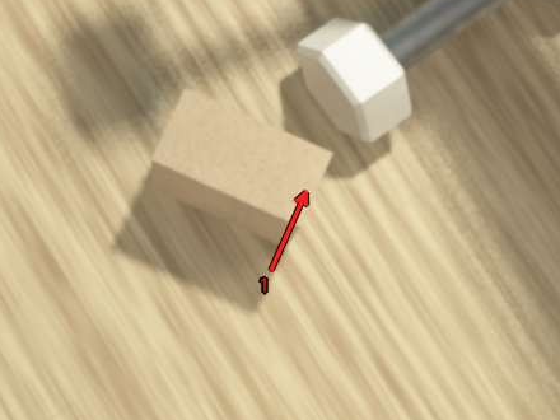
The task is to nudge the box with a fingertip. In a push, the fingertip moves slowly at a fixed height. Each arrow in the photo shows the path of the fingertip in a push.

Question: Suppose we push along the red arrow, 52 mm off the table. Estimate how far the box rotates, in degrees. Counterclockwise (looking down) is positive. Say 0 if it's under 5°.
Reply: 32
